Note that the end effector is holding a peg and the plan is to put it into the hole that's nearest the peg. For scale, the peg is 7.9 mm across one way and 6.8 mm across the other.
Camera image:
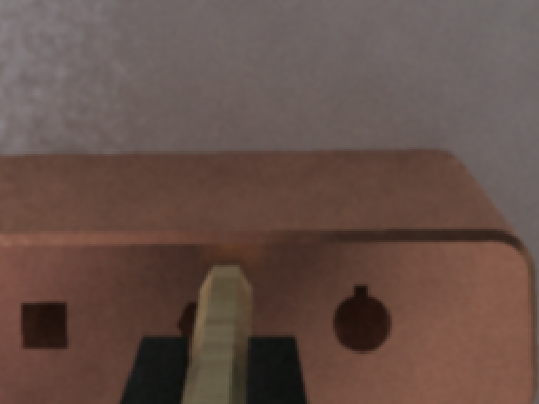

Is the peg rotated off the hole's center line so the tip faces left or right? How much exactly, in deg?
Left, 1 deg

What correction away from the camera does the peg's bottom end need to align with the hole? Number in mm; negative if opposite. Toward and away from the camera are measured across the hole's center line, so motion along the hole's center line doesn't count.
+7.2

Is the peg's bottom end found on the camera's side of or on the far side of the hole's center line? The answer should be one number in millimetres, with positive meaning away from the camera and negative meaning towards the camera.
-7.2

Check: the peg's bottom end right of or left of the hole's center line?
Right

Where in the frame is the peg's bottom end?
[226, 288]

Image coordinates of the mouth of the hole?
[202, 324]

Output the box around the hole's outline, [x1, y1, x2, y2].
[177, 301, 227, 347]

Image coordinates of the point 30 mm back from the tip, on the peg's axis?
[216, 389]

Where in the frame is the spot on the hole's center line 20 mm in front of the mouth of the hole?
[190, 391]

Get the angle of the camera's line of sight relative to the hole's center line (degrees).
25 deg

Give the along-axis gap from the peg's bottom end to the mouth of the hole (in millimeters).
2.4 mm

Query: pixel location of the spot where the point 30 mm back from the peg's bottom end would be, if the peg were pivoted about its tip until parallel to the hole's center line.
[212, 389]

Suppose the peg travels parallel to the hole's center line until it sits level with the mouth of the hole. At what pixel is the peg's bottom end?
[227, 282]

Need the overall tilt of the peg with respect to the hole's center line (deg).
1 deg
